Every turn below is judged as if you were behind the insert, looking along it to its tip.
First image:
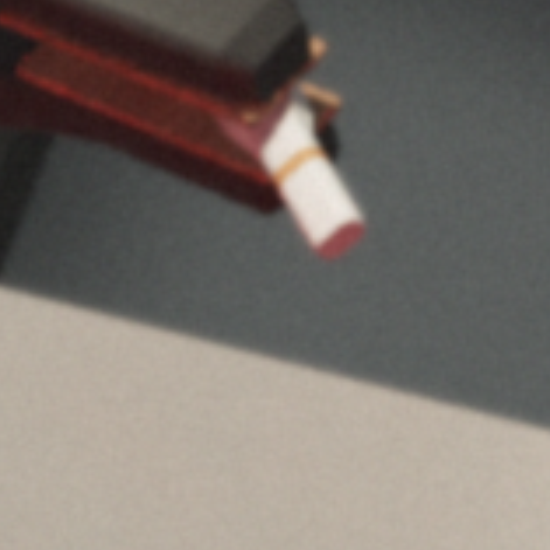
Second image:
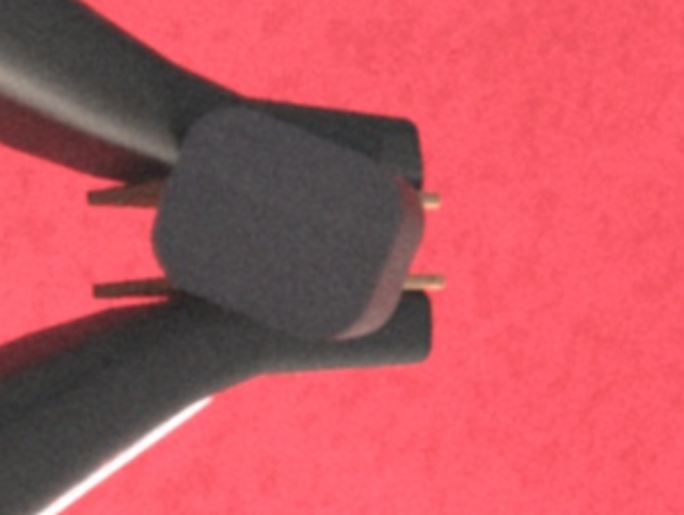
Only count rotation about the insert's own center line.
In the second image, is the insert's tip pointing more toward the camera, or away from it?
Away
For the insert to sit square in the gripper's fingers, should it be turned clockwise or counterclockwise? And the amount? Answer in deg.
26 degrees counterclockwise
